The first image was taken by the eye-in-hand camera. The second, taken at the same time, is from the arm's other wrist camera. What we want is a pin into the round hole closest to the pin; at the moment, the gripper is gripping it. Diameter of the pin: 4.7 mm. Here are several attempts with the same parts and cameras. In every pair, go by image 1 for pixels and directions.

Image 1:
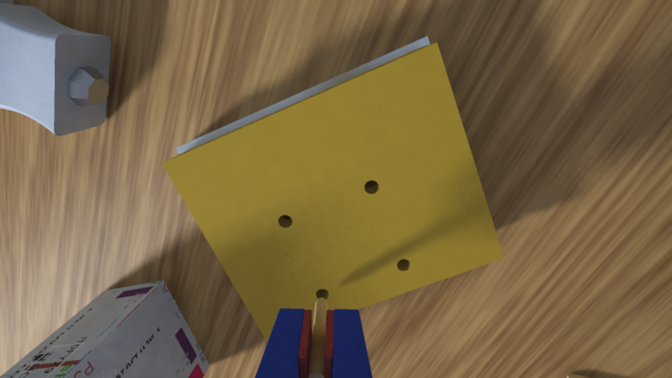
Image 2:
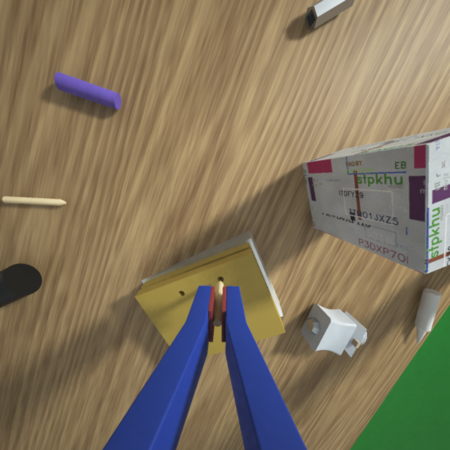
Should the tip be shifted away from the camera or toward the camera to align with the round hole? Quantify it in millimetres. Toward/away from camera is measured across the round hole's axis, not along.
0.0 mm
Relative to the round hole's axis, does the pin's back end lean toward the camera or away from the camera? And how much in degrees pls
0.0 degrees
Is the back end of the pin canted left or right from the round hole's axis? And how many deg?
0.0 degrees
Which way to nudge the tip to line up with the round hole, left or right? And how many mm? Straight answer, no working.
0.0 mm
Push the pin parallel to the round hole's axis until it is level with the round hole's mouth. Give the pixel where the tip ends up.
(322, 294)
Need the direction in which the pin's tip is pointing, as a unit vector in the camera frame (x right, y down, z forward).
[0.01, -0.31, 0.95]

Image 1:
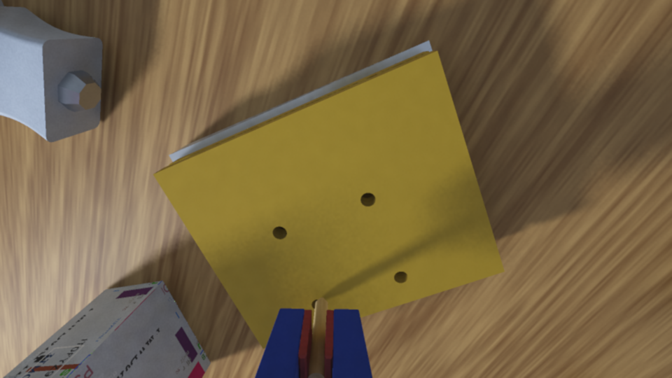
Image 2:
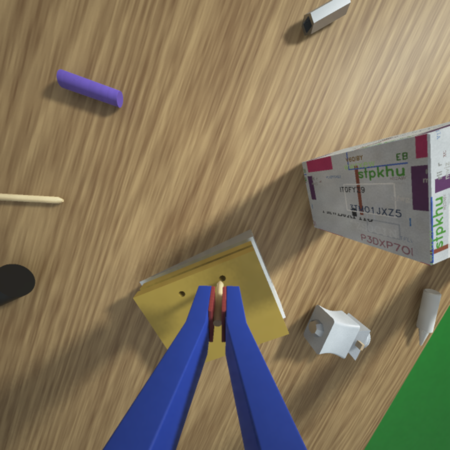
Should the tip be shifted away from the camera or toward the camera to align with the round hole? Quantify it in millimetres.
away, 2.9 mm
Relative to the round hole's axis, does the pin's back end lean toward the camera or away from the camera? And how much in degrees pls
toward, 2.7 degrees
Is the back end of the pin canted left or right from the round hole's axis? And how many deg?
right, 1.0 degrees
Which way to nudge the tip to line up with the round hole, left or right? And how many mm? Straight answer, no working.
left, 1.2 mm
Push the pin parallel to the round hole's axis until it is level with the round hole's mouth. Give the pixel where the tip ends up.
(322, 298)
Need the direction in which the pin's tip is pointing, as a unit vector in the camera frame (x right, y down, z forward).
[0.01, -0.31, 0.95]

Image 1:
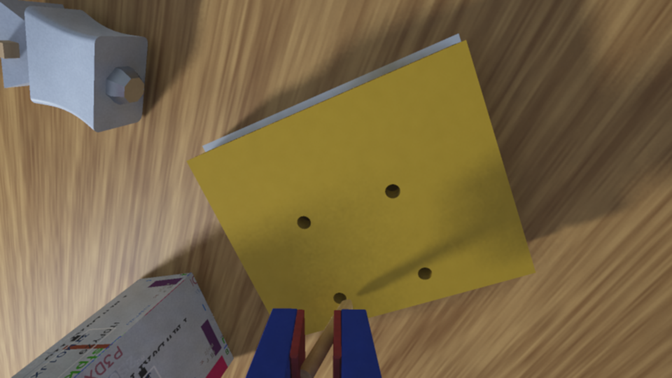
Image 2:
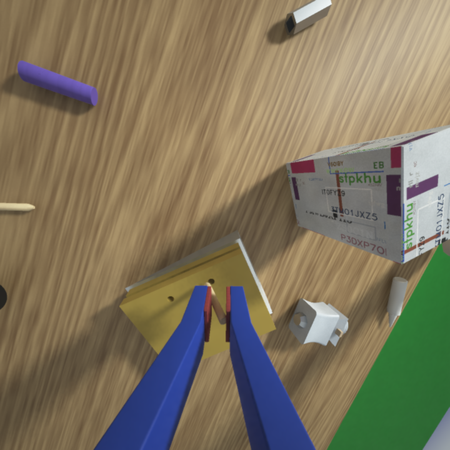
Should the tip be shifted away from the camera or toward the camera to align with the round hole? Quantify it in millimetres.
away, 0.7 mm
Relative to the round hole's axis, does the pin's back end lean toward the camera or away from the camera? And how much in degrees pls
away, 2.6 degrees
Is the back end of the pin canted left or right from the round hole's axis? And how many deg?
left, 15.3 degrees
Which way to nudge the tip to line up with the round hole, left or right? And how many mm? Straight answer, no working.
left, 3.7 mm
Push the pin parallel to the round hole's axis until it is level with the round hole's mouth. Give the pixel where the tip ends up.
(349, 298)
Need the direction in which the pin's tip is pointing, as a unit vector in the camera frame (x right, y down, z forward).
[0.38, -0.30, 0.87]

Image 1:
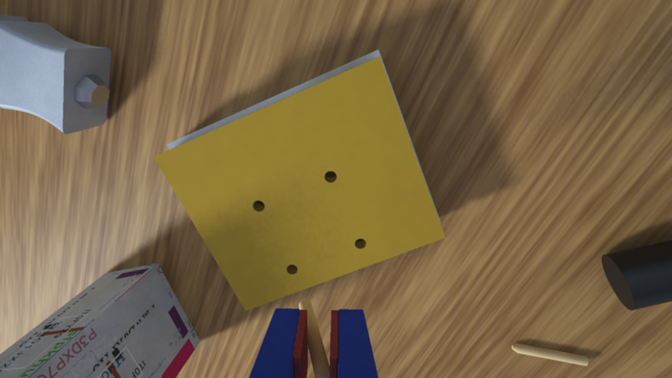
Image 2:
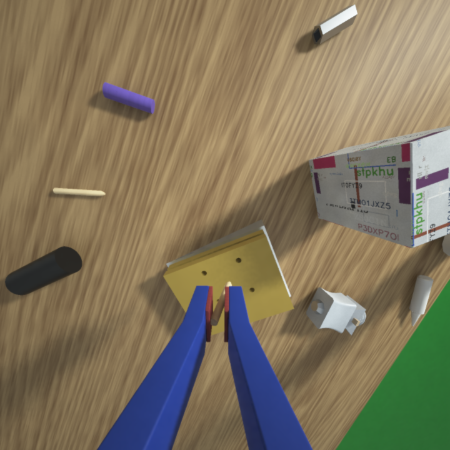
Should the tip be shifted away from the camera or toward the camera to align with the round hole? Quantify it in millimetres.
away, 4.6 mm
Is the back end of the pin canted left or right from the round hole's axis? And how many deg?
right, 13.8 degrees
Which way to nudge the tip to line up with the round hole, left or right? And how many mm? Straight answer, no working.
left, 7.2 mm
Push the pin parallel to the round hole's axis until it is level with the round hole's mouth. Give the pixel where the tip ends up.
(309, 263)
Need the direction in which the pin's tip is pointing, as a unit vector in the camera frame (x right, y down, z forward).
[-0.24, -0.30, 0.92]

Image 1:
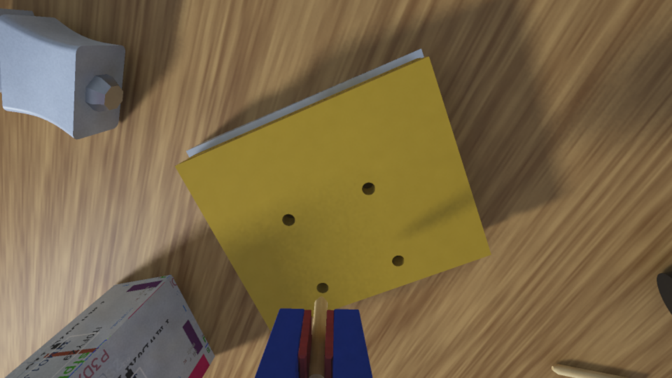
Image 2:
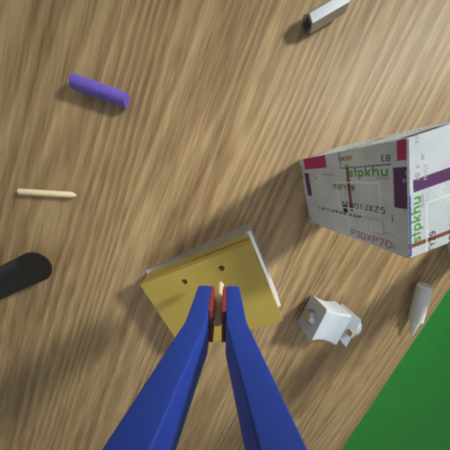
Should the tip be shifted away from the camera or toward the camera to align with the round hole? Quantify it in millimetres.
away, 4.0 mm
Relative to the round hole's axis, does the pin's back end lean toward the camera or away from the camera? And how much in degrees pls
away, 0.7 degrees
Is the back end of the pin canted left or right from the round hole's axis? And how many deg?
right, 0.5 degrees
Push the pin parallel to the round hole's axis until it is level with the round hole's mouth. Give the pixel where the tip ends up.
(322, 279)
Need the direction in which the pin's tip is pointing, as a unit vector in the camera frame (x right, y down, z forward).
[0.00, -0.33, 0.94]
